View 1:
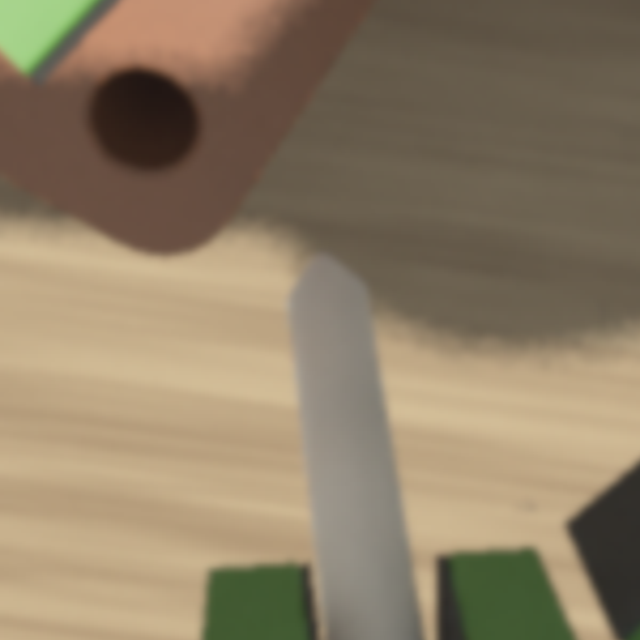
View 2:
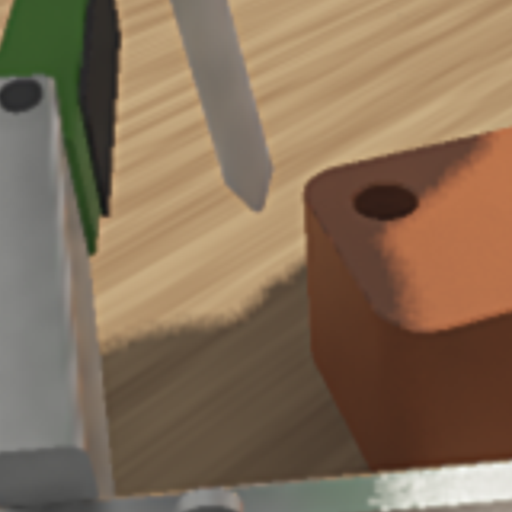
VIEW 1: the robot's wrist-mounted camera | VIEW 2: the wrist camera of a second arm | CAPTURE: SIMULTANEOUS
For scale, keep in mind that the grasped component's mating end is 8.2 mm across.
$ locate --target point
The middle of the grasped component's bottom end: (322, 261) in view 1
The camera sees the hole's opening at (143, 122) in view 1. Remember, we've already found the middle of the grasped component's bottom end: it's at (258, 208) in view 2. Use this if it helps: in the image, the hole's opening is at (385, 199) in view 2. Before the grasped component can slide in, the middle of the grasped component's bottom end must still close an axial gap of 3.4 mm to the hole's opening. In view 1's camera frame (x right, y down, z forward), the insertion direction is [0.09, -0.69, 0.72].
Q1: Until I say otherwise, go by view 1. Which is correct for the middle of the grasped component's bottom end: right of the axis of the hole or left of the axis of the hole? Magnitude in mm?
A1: 20.9 mm right
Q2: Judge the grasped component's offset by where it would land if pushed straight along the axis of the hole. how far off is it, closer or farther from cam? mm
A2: farther, 7.1 mm
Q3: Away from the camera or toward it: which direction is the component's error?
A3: Away from the camera.
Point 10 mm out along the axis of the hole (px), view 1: (125, 170)
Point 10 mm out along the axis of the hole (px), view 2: (384, 149)
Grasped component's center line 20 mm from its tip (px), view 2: (230, 110)
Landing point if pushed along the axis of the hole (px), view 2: (259, 225)
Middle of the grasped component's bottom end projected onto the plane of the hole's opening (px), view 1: (325, 245)
